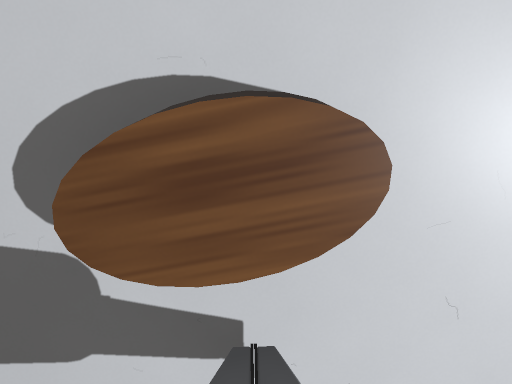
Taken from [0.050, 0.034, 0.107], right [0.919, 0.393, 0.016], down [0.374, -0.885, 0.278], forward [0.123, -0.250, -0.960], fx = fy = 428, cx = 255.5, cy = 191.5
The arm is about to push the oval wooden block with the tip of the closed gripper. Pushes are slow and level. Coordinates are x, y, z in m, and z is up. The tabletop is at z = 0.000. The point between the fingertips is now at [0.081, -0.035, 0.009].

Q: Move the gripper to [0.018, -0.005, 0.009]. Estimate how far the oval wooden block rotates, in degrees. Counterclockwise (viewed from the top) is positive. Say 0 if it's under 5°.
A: -33

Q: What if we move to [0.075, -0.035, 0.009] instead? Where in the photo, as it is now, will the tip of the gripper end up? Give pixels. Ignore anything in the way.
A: [231, 355]
